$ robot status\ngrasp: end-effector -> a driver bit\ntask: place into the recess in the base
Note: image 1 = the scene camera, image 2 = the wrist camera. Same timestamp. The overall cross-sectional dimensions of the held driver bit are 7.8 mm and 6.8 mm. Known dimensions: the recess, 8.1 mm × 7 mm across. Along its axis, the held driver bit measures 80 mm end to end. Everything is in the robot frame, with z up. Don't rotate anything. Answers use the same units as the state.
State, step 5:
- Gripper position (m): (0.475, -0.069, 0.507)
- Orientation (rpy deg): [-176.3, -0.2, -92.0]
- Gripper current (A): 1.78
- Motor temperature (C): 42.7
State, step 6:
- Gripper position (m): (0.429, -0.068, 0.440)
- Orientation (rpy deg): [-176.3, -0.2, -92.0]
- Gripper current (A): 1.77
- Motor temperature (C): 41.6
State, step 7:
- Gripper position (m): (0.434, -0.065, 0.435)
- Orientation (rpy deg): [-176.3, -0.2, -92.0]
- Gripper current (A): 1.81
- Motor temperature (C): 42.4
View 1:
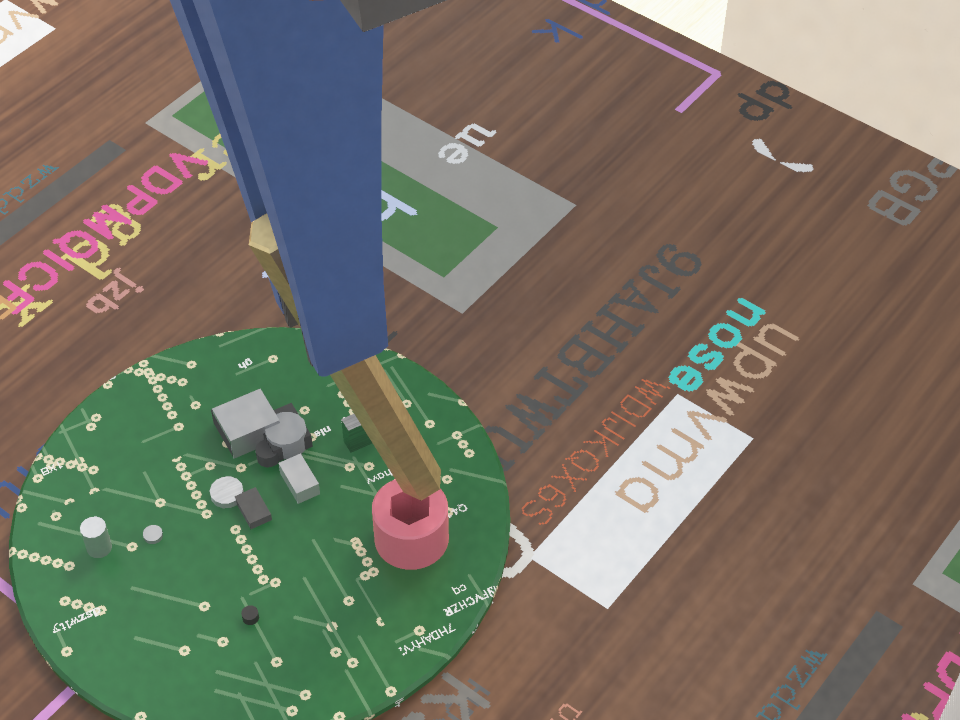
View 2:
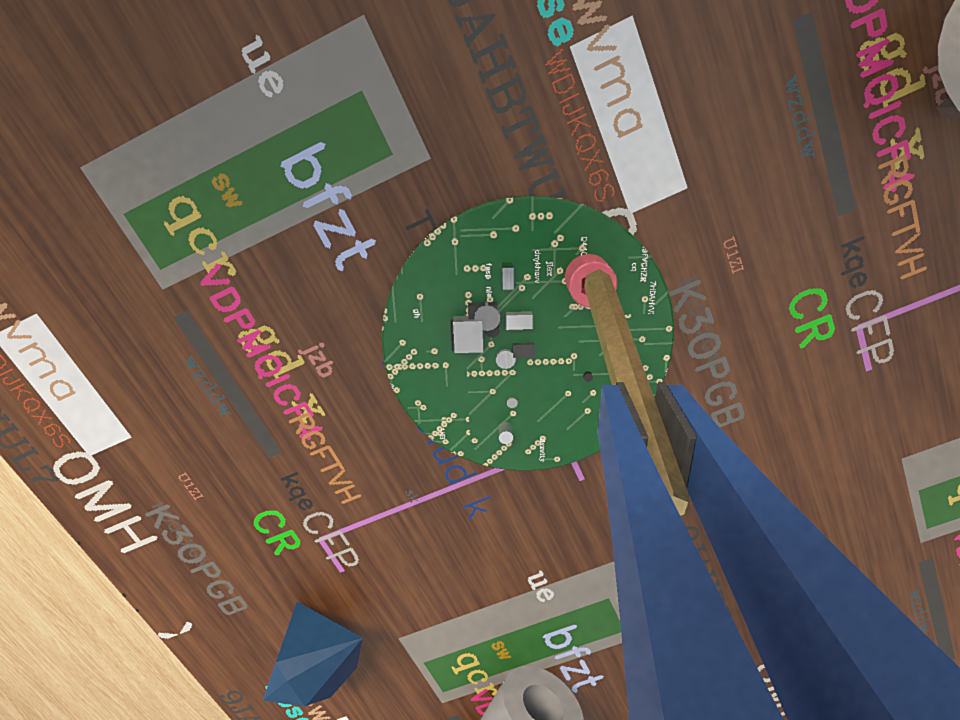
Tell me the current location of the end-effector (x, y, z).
(0.434, -0.065, 0.435)

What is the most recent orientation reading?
[-176.3, -0.2, -92.0]

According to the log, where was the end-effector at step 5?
(0.475, -0.069, 0.507)
